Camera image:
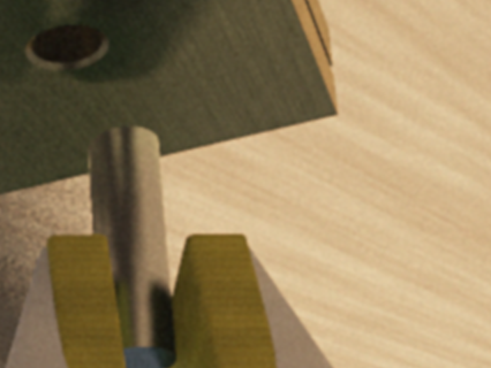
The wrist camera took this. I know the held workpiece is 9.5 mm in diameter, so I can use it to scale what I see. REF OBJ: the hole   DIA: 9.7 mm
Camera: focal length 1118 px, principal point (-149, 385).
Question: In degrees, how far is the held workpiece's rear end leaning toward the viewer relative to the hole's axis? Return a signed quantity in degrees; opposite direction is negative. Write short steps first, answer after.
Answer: If it were straight, the held workpiece would be seen about 63° from end-on
It's seen about 57° from end-on
Its rear end leans 63 - 57 = 6° toward the viewer, so its tip points away from the viewer
=> 6

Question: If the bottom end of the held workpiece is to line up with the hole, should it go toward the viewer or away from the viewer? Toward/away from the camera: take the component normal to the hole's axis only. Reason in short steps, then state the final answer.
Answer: Tip at (122, 146), hole at (66, 48)
Gap along the axis ≈ 12.2 mm
Pushed straight in, it lands at (118, 68)
Its miss has a component of 25.5 px away from the viewer
Scale that way ≈ 3.91 px/mm
Offset = 25.5 / 3.91 = 6.5 mm
=> Toward

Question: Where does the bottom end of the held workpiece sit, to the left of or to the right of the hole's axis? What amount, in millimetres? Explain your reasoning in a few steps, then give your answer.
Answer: Tip at (122, 146), hole at (66, 48)
Gap along the axis ≈ 12.2 mm
Pushed straight in, it lands at (118, 68)
Its miss has a component of 51.1 px to the right
Scale that way ≈ 7.41 px/mm
Offset = 51.1 / 7.41 = 6.9 mm
=> 6.9 mm right

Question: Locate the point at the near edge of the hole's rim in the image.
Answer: (65, 28)

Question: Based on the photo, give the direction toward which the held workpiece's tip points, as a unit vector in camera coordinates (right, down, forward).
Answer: [0.03, -0.93, 0.37]

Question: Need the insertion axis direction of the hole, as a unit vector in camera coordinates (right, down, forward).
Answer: [0.02, -0.96, 0.27]

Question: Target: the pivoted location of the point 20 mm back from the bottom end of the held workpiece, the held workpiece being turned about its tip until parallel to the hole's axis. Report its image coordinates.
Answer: (130, 282)

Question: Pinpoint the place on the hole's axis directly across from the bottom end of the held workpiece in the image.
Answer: (69, 128)
